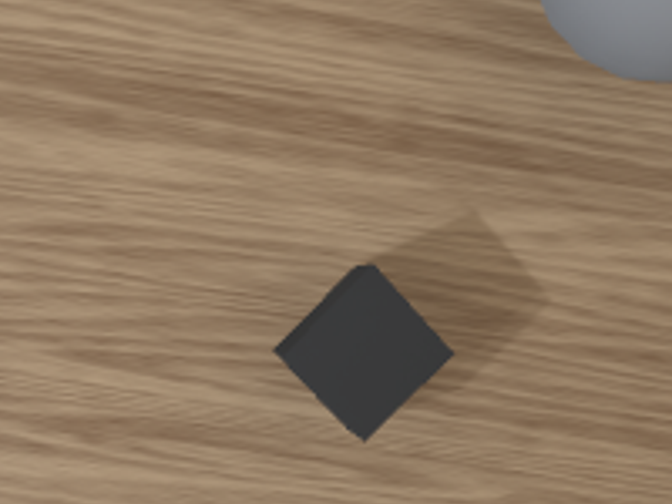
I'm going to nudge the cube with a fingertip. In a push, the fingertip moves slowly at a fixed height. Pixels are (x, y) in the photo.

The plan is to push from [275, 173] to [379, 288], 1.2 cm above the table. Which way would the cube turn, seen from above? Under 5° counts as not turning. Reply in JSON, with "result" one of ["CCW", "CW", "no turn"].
{"result": "CW"}
